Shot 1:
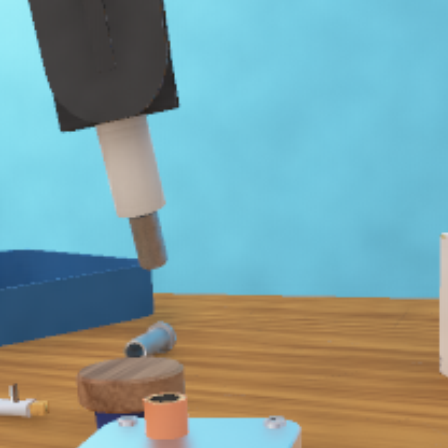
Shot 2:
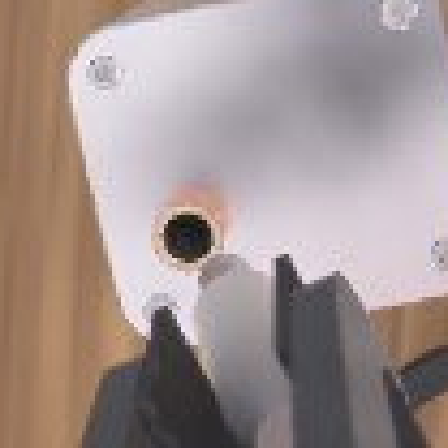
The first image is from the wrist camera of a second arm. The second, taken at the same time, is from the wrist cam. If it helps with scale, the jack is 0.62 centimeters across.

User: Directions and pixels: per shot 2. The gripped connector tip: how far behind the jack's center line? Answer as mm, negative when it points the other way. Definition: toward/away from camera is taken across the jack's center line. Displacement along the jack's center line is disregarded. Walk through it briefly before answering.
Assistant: Shot 2: tip at (224, 276), jack at (188, 237)
Shot 1: tip at (154, 265), jack at (165, 398)
Let g be the gap along the axis, d the offset away from shot 2's camera, and s the offset to the right in shot 2
s ≈ 5.2 mm
In shot 2 it looks 2.2 mm out along the axis: 0.28 g + 0.96 d - 0.05 s = 2.2
In shot 1 it looks 25.0 mm out along the axis: 0.97 g + 0.18 d - 0.17 s = 25.0
Solving: g = 27.7 mm, d = -5.5 mm
Answer: -5.5

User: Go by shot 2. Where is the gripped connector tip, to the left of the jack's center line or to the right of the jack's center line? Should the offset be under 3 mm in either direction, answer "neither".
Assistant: Right
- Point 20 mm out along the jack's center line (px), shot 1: (158, 300)
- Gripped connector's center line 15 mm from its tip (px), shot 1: (136, 188)
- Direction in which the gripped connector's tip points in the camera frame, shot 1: [0.25, 0.86, 0.44]
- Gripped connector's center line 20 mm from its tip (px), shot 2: (258, 353)
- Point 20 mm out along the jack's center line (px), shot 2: (168, 286)
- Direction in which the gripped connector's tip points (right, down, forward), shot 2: [-0.14, -0.10, 0.98]
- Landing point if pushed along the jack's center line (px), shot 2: (242, 210)
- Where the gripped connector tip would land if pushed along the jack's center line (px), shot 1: (165, 407)
